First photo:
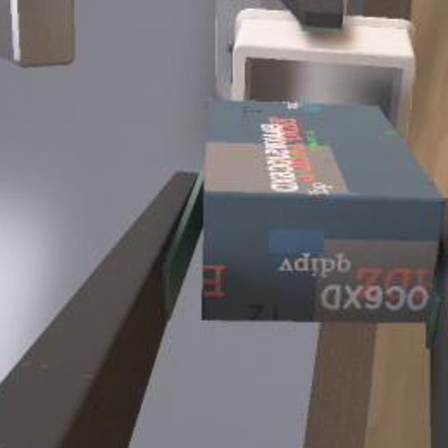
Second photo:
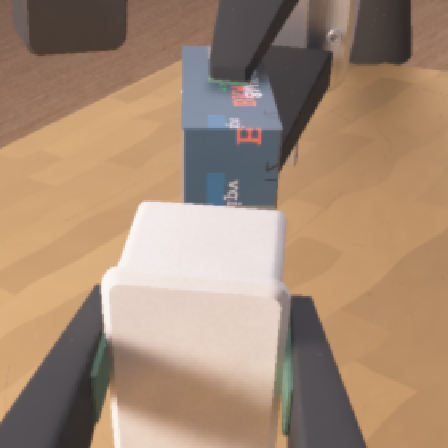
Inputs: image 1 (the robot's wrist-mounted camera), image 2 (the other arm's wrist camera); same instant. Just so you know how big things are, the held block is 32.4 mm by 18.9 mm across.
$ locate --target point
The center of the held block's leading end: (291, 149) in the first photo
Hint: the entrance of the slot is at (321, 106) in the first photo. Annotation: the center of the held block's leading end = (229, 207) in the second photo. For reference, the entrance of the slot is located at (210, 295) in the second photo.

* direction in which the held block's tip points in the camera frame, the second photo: [0.01, 0.55, -0.83]
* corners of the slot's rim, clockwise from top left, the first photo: (245, 56), (403, 68), (393, 154), (242, 144)
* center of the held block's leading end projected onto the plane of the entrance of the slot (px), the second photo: (217, 271)
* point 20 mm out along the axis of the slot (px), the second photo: (222, 235)
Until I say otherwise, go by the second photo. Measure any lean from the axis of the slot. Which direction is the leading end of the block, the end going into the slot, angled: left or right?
right
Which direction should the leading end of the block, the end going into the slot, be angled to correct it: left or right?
left
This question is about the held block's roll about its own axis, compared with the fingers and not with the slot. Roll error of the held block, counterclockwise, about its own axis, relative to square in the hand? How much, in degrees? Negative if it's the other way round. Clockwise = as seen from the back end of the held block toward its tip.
1
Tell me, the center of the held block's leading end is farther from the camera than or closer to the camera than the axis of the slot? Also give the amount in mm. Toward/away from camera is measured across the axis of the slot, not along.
closer, 5.6 mm
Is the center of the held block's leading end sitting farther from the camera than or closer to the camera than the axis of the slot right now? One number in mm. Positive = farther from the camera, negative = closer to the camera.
-5.6
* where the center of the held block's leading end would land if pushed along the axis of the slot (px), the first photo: (295, 109)
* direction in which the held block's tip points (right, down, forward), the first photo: [-0.09, -0.37, 0.93]
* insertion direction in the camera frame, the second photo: [-0.13, 0.63, -0.76]
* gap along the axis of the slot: 21.7 mm
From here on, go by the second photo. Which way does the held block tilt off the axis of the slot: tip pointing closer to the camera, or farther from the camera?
closer
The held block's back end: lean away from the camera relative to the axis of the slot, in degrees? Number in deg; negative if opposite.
7
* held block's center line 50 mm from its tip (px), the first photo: (317, 243)
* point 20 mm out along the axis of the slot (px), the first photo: (319, 143)
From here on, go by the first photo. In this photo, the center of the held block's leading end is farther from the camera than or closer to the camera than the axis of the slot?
farther
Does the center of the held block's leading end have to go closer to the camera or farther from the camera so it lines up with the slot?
closer
